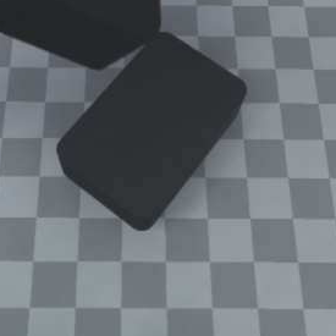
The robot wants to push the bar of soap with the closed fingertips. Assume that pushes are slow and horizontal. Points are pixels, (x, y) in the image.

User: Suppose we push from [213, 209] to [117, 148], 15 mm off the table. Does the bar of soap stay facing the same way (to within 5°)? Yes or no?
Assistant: No
